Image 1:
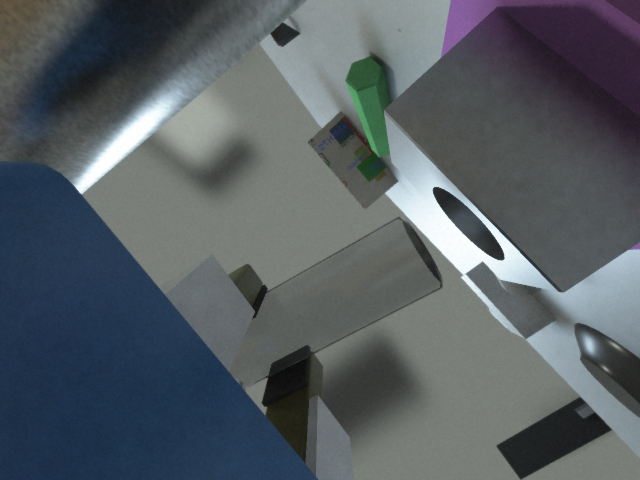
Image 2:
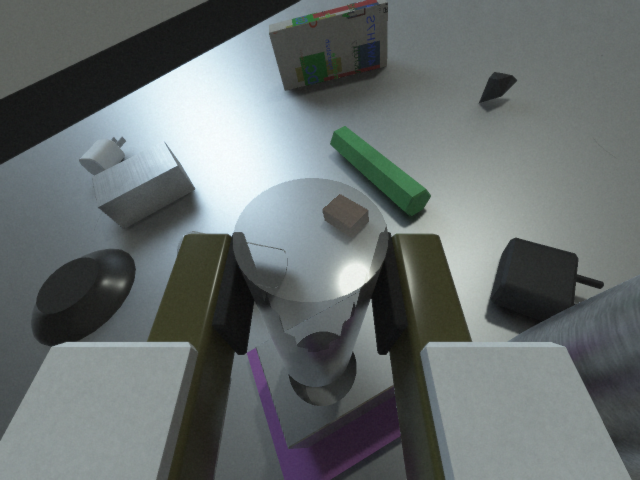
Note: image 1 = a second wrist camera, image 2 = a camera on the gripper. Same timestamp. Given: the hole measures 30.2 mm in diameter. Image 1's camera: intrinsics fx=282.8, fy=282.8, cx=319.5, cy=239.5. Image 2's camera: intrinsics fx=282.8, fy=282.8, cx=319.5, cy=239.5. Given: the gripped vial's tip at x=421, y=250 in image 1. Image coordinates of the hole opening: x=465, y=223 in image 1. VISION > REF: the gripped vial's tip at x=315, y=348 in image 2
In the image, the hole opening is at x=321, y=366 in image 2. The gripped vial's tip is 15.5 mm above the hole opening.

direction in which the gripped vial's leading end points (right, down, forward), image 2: [0.00, 0.59, 0.81]
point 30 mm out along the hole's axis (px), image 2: x=307, y=347
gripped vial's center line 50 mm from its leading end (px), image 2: x=313, y=294
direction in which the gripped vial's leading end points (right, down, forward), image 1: [0.85, -0.50, -0.15]

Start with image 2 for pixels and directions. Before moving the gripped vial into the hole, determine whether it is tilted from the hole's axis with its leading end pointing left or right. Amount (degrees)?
left, 10.1°

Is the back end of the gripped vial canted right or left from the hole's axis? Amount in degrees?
right, 10.1°
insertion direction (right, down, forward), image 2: [0.18, 0.57, 0.80]

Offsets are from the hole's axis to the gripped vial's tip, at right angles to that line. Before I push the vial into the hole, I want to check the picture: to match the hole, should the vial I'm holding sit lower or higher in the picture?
lower
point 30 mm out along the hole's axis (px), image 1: x=390, y=281
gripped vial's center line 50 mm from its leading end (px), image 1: x=296, y=317

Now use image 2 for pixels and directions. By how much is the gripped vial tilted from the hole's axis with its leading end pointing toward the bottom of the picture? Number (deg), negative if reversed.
+0.5
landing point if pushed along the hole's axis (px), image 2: x=322, y=358
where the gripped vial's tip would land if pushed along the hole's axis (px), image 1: x=460, y=220

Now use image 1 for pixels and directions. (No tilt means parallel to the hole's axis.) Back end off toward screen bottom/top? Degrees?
Toward screen top, 9.3°
